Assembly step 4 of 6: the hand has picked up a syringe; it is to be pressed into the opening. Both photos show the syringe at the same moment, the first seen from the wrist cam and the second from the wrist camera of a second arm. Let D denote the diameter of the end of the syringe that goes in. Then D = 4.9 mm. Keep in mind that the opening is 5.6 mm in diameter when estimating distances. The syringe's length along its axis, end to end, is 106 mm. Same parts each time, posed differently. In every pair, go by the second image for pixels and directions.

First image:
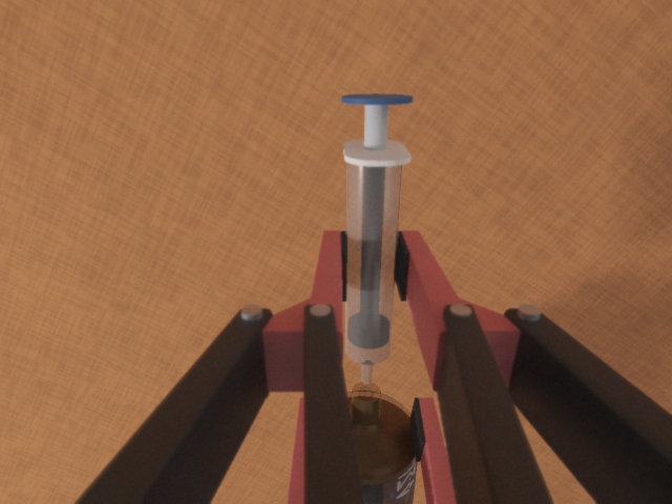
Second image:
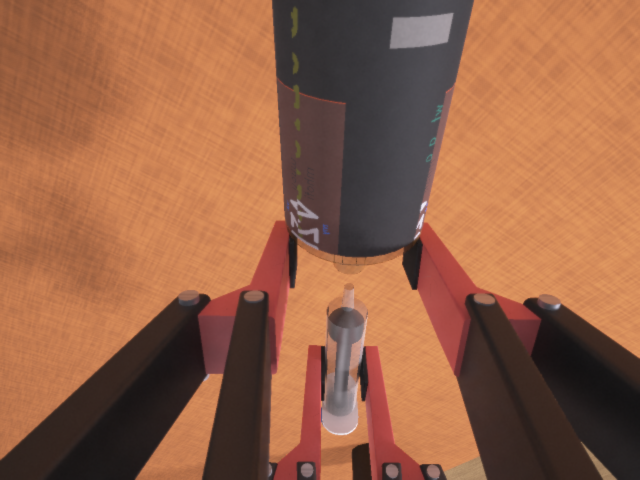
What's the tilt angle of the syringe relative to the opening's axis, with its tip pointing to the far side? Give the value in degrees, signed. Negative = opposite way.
0

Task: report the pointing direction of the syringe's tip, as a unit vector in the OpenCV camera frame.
[0.01, -0.76, -0.65]

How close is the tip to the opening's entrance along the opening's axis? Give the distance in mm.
8.7 mm

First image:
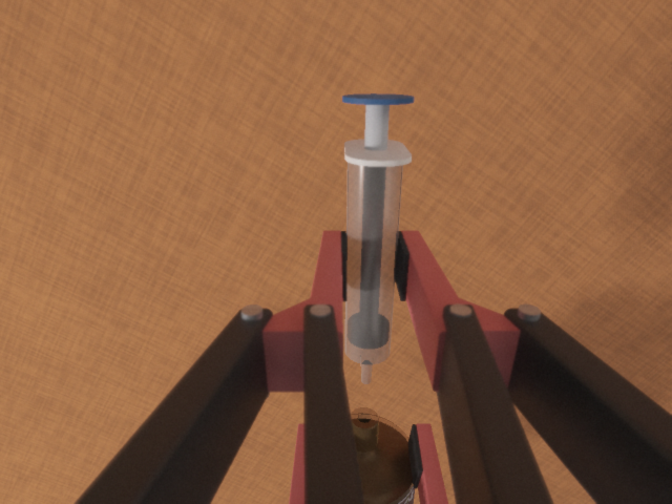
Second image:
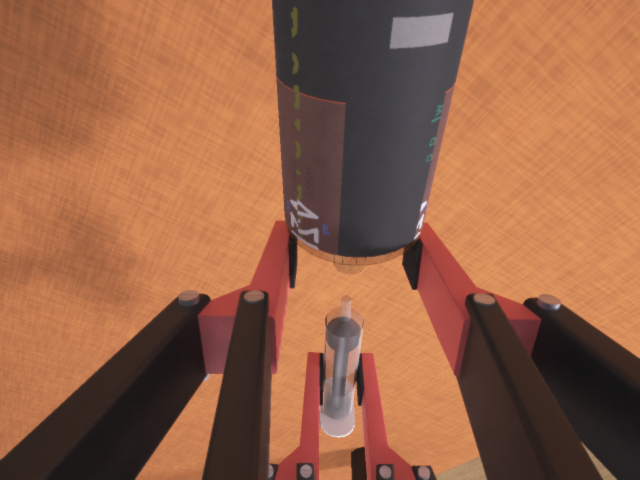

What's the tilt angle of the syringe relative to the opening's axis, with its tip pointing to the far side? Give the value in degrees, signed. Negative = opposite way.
0

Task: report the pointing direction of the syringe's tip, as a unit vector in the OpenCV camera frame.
[0.01, -0.76, -0.65]

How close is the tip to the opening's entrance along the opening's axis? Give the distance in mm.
19.8 mm

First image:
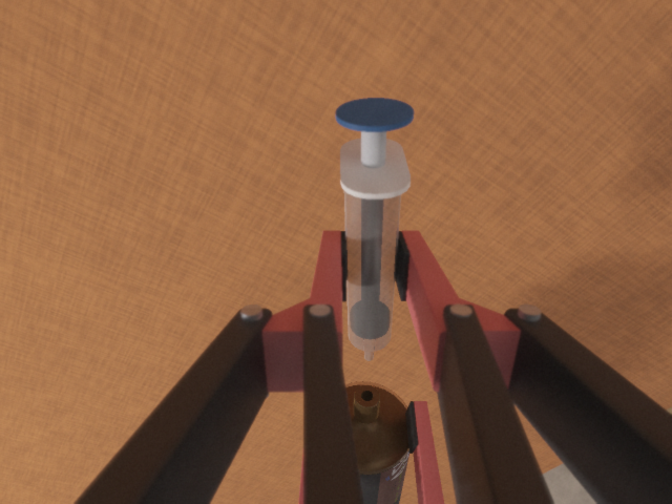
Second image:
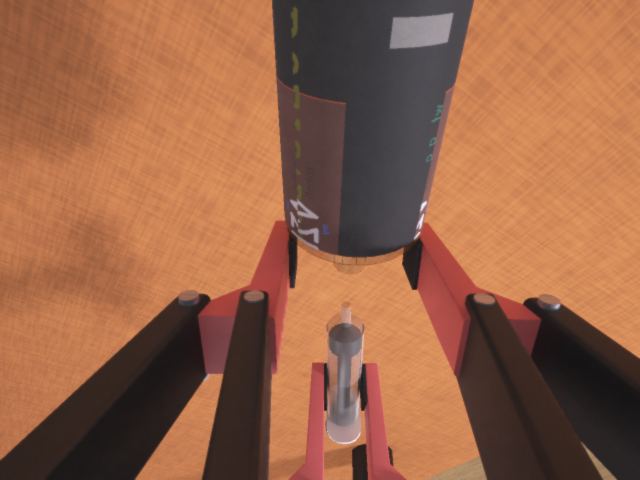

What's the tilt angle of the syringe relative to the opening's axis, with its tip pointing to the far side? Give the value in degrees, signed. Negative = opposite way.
+2

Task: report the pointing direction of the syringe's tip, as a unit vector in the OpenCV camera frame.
[-0.02, -0.78, -0.62]

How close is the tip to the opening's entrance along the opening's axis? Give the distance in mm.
25.6 mm

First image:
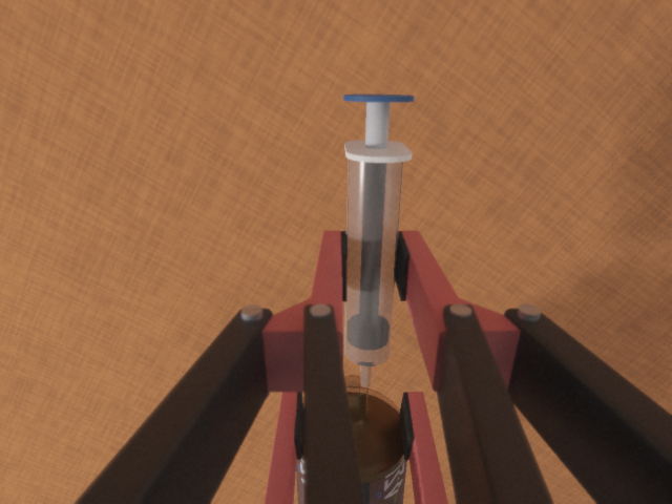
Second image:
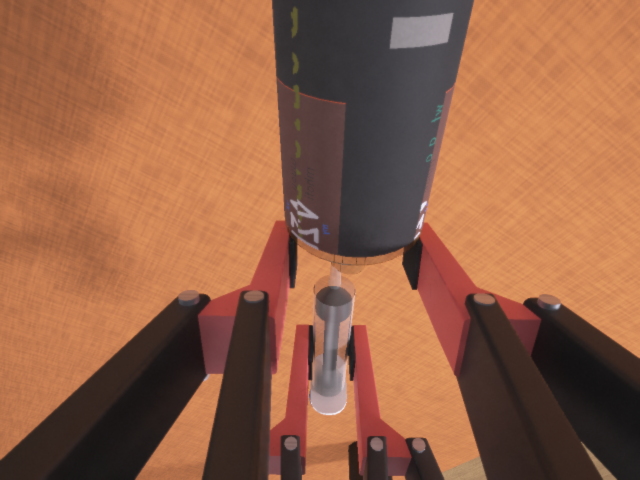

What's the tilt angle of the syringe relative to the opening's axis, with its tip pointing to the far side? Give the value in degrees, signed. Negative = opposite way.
-1

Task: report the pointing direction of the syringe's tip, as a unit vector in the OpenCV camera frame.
[0.02, -0.75, -0.67]

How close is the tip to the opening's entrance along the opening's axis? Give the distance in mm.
0.2 mm

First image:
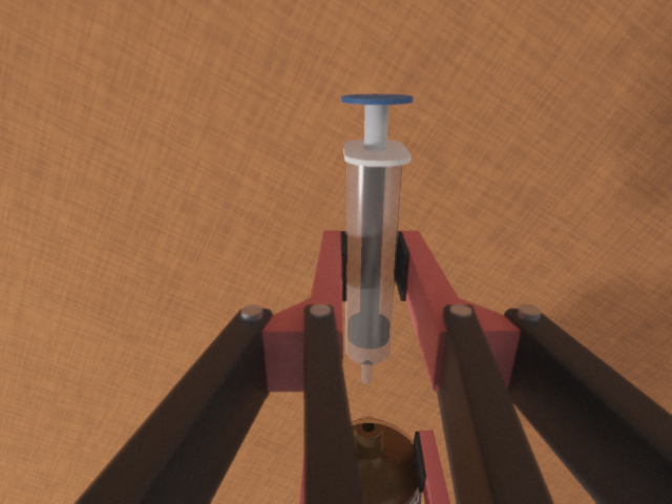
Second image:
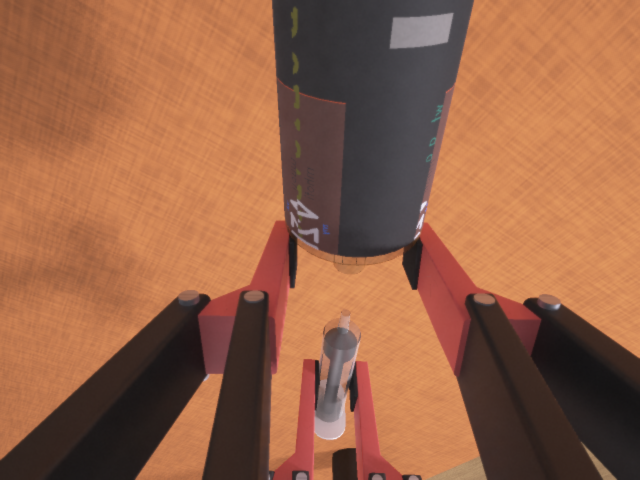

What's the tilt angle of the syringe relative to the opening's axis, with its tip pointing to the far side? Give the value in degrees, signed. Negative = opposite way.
-2

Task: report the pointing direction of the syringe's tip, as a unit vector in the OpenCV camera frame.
[0.07, -0.74, -0.67]

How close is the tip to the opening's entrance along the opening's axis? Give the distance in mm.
27.6 mm

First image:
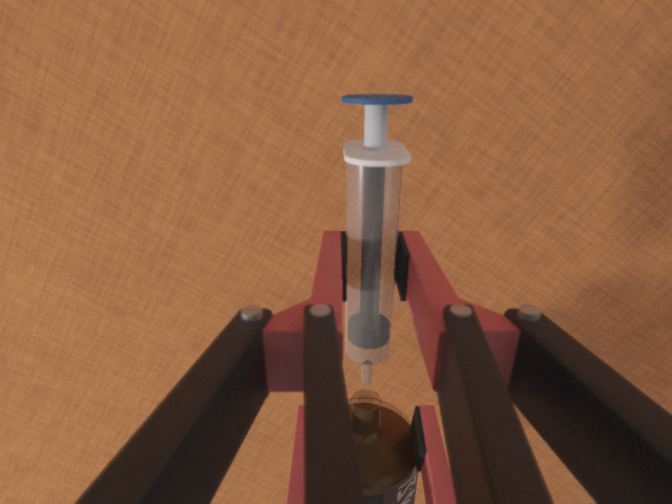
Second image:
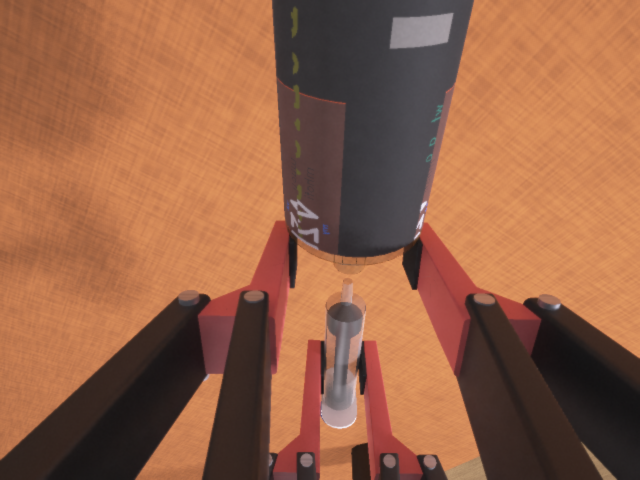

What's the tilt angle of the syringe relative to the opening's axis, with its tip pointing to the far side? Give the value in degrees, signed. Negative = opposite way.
0

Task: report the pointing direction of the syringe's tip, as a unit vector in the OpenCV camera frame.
[0.01, -0.76, -0.65]

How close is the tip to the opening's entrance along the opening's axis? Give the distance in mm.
9.5 mm
